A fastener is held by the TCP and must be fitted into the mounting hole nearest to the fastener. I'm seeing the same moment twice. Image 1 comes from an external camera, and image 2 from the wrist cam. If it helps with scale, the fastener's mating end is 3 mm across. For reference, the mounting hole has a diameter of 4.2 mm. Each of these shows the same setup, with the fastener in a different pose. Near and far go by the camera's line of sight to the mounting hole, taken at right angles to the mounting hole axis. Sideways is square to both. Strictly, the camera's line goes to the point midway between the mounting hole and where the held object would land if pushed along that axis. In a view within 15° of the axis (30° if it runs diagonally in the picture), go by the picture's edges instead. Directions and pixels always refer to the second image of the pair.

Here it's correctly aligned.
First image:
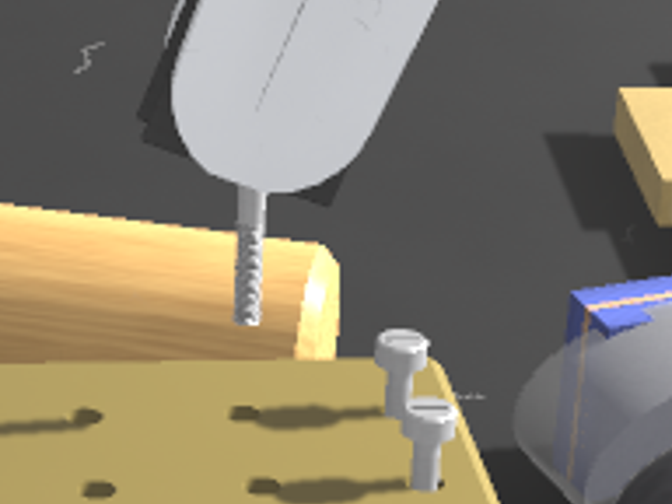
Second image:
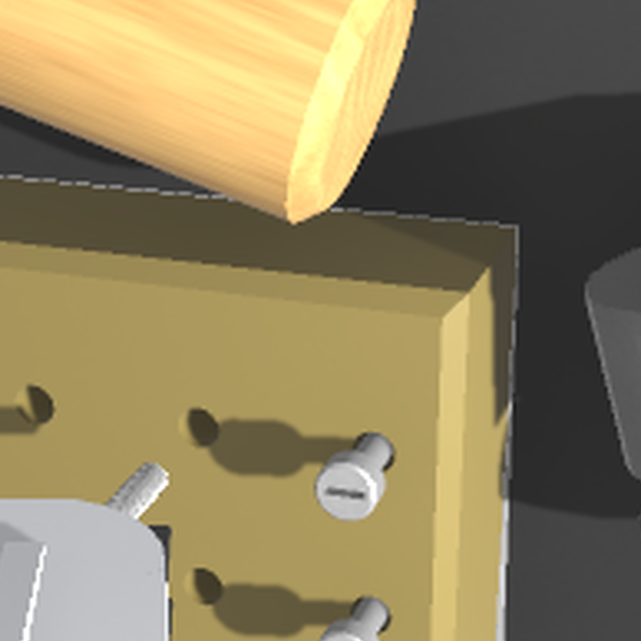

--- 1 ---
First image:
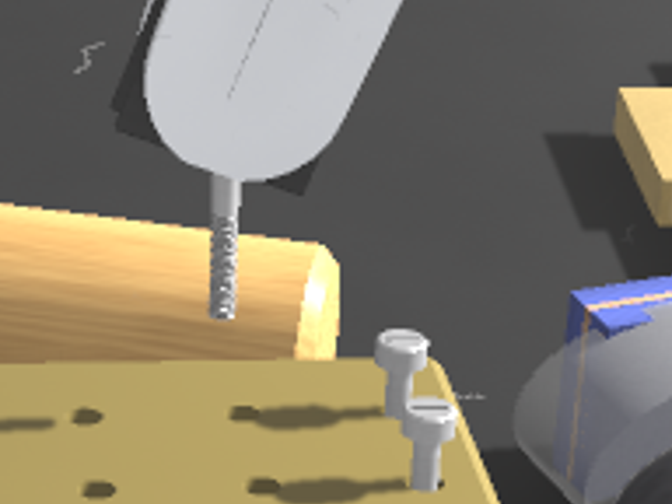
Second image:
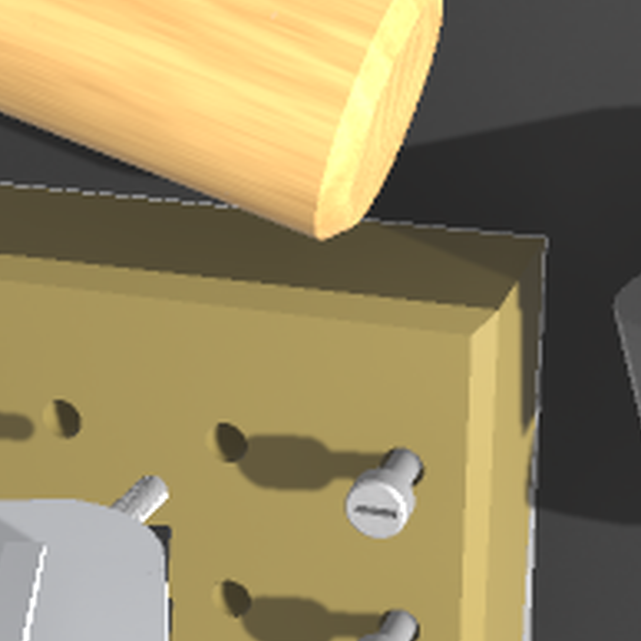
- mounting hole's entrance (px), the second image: (226, 442)
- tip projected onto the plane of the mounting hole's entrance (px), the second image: (200, 435)

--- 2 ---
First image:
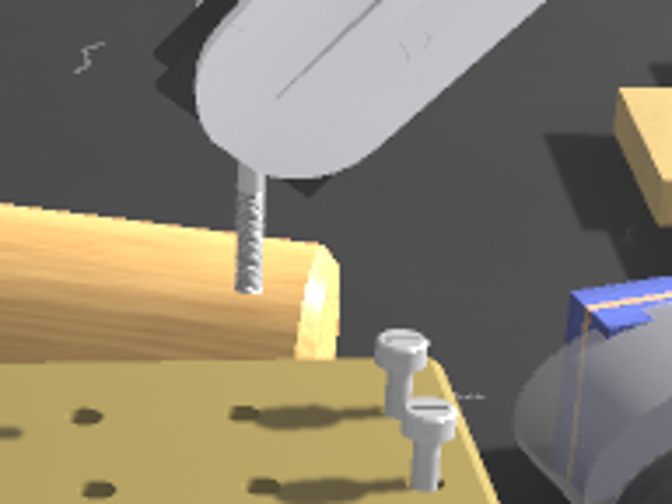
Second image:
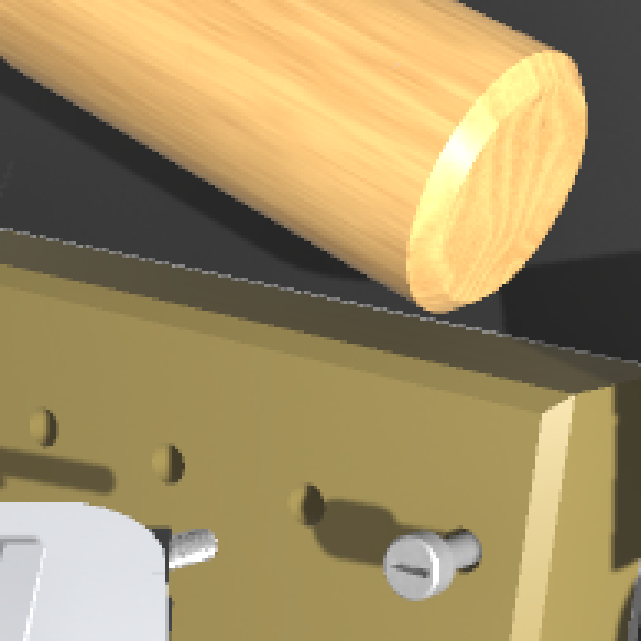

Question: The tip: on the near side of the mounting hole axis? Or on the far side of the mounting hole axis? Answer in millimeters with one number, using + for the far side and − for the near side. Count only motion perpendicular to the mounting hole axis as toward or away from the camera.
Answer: 0.5
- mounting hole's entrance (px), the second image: (307, 504)
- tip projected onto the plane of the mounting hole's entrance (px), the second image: (305, 515)
